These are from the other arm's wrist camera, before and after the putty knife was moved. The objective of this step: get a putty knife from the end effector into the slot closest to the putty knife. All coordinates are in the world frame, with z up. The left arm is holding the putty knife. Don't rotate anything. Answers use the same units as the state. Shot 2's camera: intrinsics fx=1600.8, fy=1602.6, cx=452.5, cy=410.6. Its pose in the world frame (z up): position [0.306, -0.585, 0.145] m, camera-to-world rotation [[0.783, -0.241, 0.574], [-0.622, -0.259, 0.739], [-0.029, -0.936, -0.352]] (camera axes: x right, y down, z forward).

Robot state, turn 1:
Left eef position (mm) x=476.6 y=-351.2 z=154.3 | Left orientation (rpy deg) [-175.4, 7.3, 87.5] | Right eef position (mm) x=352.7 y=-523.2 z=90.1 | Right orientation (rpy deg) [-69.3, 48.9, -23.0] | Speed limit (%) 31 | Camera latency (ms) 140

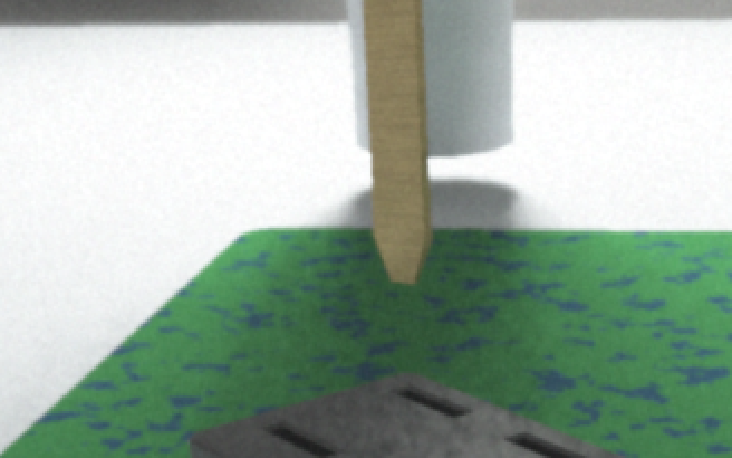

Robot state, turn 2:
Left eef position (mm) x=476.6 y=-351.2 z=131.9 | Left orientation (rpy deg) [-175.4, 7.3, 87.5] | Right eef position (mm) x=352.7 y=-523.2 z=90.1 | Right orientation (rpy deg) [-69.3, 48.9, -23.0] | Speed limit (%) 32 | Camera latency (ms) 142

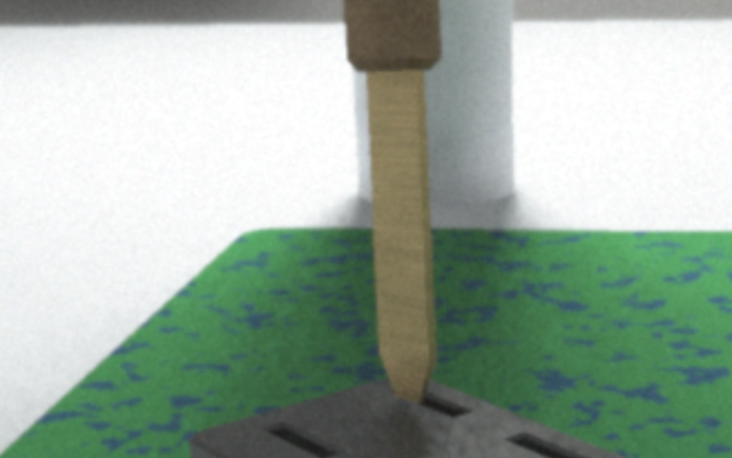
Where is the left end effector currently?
x=476.6 y=-351.2 z=131.9
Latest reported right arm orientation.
[-69.3, 48.9, -23.0]
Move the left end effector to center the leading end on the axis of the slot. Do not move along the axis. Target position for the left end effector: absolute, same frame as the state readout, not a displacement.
x=481.6 y=-351.2 z=131.9
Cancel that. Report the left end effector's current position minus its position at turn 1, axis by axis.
x=0.0 y=0.0 z=-22.4
